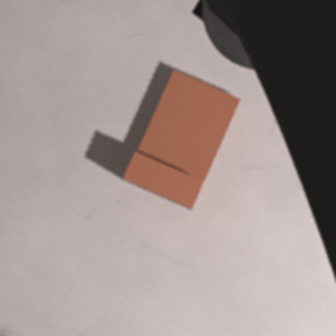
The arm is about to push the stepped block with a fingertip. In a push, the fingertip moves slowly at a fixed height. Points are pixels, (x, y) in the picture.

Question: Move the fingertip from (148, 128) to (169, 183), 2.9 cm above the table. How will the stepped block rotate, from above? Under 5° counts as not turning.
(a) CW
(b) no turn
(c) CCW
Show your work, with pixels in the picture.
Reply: In the picture, it goes mostly down.
The center of mass is at (177, 150).
The push's line passes left of the center of mass.
Pushing down, left of the center of mass, turns it counterclockwise.
Answer: c
